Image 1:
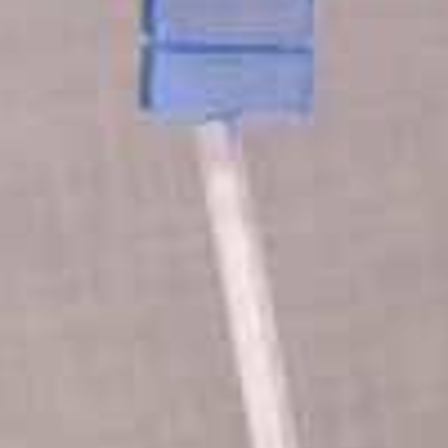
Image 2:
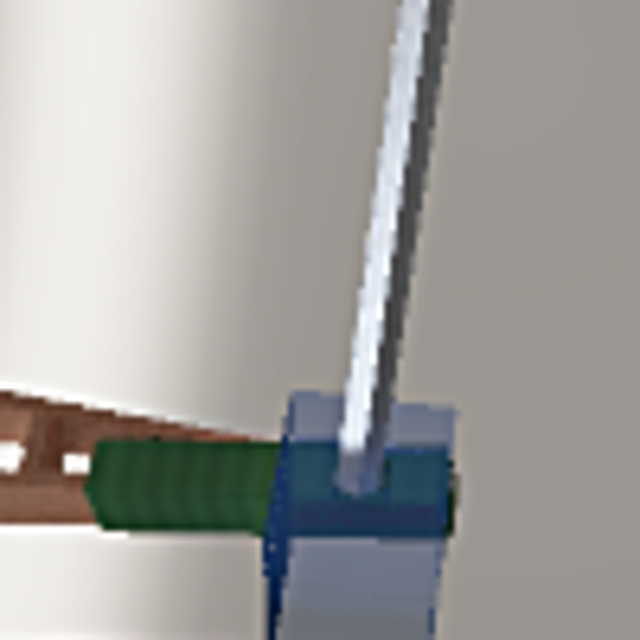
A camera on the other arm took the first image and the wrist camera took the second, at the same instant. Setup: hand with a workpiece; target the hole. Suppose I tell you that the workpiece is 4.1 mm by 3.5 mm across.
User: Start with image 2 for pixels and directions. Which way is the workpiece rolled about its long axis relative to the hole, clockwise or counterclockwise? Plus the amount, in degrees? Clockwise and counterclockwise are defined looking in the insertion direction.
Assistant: Can't tell exactly from this view: probably between 22° clockwise and 9° counterclockwise. A closer look or another angle would help.

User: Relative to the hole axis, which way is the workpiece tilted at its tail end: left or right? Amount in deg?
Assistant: right, 4°

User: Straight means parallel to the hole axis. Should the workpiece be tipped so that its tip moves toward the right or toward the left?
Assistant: Its tip should move toward the right.

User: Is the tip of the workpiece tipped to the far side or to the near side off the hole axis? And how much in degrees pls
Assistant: near side, 12°

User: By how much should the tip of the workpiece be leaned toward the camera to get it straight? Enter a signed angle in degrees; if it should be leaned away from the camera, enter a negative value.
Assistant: -12°
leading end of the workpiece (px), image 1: [214, 118]
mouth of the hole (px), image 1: [227, 113]
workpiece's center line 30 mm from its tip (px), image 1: [273, 439]
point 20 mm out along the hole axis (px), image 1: [221, 332]
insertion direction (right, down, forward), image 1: [0.02, -1.00, 0.07]
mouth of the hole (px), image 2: [362, 472]
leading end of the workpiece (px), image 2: [357, 480]
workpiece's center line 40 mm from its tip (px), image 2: [413, 96]
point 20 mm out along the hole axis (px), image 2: [367, 330]
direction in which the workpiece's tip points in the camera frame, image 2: [-0.14, 0.81, 0.57]
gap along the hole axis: 1 mm
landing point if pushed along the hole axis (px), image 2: [357, 484]
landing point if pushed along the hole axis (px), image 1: [214, 112]
